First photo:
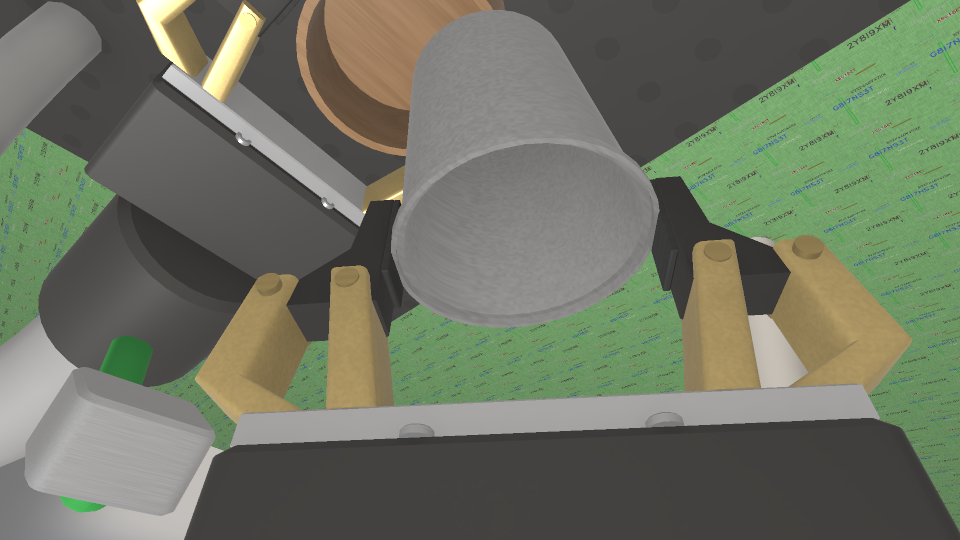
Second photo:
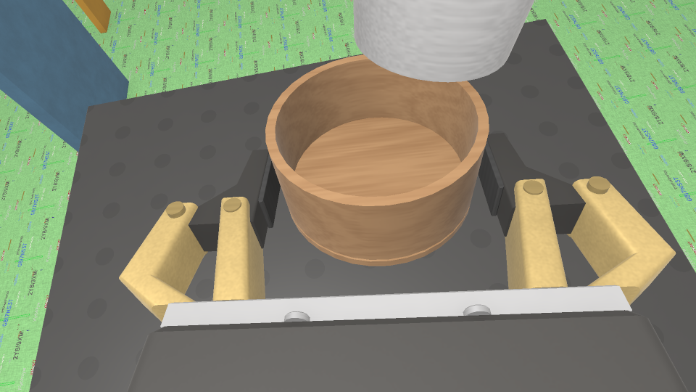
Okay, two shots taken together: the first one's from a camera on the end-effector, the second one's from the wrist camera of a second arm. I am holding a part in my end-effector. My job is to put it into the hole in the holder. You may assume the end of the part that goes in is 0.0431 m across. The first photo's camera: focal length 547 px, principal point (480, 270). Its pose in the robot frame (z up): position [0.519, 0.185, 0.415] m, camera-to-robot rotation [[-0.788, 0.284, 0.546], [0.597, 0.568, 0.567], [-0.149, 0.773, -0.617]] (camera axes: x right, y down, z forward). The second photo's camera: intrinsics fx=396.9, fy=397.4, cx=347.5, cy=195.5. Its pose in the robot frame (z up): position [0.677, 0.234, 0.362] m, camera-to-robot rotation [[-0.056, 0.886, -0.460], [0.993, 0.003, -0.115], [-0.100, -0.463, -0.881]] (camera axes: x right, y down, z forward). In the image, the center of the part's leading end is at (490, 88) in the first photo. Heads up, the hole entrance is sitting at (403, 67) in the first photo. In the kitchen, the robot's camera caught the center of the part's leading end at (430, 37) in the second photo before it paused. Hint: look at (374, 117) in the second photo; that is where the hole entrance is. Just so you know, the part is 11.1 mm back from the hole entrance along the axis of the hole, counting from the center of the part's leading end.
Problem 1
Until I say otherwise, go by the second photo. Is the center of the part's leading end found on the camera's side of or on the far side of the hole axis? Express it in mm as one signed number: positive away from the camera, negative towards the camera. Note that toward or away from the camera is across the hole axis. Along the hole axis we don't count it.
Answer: 20.2
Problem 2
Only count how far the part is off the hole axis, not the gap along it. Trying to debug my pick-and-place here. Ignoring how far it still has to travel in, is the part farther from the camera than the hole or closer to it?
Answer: Farther
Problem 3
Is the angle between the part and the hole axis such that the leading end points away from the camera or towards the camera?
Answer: Towards
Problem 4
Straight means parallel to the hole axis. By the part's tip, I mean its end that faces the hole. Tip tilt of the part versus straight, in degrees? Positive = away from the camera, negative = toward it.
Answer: -3°
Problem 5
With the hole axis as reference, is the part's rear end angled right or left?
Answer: Right
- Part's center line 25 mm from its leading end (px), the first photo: (502, 142)
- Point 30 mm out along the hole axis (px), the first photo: (390, 121)
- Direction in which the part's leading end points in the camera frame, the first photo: [-0.11, -0.75, 0.65]
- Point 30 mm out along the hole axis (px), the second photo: (369, 11)
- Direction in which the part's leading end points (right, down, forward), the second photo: [-0.04, 0.65, 0.76]
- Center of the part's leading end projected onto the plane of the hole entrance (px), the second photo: (428, 71)
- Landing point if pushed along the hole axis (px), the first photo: (490, 70)
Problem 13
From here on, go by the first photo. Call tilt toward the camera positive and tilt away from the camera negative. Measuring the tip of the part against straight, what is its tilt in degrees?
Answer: +3°
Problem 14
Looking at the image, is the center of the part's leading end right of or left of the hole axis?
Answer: Right
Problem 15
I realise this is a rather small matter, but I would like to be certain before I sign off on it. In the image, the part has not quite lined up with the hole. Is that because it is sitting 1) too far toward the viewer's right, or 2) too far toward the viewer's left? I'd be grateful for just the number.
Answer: 1
